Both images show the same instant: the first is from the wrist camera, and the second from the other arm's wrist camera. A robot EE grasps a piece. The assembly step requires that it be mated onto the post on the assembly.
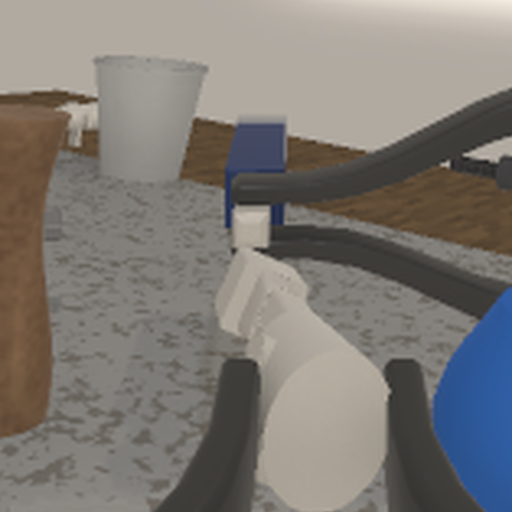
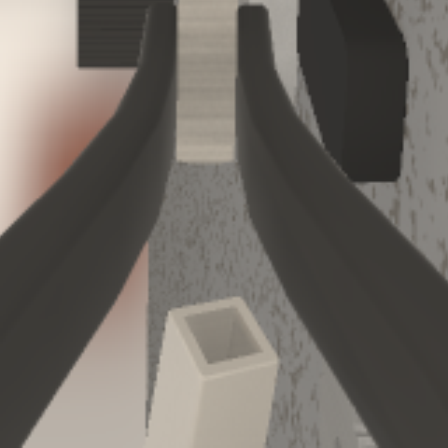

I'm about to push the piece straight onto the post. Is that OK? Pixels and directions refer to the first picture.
No. Swing the piece's rear end 6° left and 10° away from the camera, pivoting on its leading end. Twist it 25° counterclockwise, as seen from its rear end. Move the piece 2.3 mm left and 2.8 mm toward the camera. Then guide it straight on.
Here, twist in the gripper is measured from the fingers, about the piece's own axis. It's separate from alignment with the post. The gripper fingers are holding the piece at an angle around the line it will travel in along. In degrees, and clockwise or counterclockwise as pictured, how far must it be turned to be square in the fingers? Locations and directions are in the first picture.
24 degrees, counterclockwise
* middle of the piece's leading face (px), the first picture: [254, 286]
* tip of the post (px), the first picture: [250, 232]
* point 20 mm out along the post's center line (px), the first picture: [246, 261]
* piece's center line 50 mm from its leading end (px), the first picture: [284, 345]
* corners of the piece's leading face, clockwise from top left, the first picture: [239, 243], [296, 269], [270, 330], [212, 305]
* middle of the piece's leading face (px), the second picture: [222, 334]
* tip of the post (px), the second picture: [205, 152]
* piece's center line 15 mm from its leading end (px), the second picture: [204, 438]
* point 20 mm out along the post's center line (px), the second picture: [203, 278]
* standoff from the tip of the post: 26.9 mm
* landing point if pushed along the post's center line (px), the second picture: [226, 161]
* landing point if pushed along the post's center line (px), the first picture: [258, 246]
